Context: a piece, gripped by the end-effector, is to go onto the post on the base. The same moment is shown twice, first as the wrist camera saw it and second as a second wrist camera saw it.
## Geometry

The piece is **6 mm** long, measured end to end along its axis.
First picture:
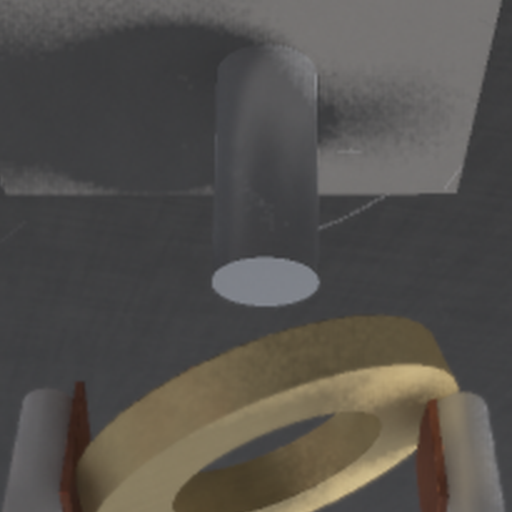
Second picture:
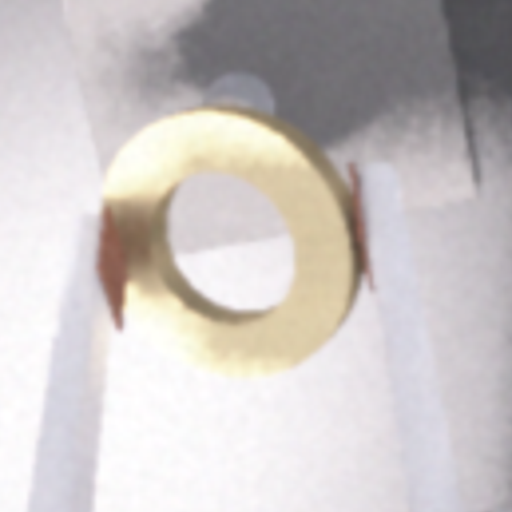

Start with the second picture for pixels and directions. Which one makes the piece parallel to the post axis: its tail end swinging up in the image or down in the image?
up

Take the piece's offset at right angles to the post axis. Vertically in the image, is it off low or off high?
Low

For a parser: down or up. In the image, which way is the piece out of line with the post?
down

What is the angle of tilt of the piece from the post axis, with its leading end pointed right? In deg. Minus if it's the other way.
21

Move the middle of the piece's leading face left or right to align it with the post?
left

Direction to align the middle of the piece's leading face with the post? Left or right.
left
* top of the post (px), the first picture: [265, 282]
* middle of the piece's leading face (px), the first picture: [257, 419]
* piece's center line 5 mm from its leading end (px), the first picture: [274, 459]
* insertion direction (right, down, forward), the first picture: [0.01, -0.91, 0.41]
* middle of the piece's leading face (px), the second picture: [237, 236]
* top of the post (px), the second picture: [227, 136]
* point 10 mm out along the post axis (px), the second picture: [223, 147]
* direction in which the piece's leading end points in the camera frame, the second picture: [0.41, -0.27, 0.87]
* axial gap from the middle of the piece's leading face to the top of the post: 22.8 mm
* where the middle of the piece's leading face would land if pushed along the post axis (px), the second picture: [245, 202]
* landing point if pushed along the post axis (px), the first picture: [259, 236]
